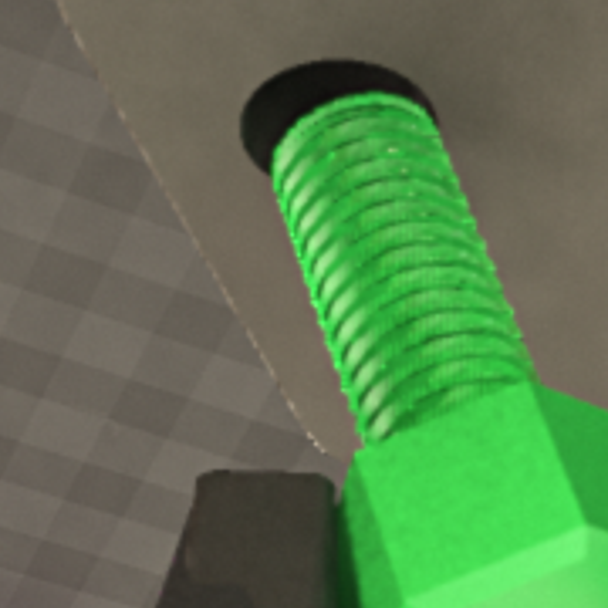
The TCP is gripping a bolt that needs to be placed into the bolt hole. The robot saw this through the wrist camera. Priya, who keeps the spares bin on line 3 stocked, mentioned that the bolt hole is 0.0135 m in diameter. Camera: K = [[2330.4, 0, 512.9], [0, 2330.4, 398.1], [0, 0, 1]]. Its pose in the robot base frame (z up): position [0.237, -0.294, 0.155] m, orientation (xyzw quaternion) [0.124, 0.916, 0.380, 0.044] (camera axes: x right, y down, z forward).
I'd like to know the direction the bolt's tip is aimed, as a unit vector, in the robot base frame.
[0.24, -0.21, -0.95]

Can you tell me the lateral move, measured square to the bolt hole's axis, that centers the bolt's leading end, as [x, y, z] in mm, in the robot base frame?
[0.7, -0.8, 0.1]

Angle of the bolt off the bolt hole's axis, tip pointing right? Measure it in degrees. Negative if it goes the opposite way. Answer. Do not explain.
-15

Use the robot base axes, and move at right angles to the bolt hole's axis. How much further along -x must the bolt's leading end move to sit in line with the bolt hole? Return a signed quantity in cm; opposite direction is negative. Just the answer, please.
-0.1

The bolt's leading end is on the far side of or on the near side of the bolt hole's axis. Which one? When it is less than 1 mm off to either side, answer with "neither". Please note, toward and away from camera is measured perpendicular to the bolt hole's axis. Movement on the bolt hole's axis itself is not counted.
neither

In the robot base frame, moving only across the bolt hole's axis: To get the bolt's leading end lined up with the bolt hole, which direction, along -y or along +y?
-y

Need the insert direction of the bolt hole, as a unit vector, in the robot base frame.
[0.00, -0.15, -0.99]

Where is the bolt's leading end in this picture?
(353, 152)

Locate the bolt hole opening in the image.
(339, 129)

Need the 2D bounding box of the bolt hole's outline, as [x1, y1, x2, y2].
[239, 59, 437, 196]

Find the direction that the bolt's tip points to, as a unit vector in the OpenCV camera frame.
[-0.30, -0.76, 0.57]

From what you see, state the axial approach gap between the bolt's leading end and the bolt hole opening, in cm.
0.2 cm

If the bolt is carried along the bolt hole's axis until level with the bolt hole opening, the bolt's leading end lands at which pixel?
(352, 135)

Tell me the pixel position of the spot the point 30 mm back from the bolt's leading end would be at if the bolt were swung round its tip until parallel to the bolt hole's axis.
(358, 518)
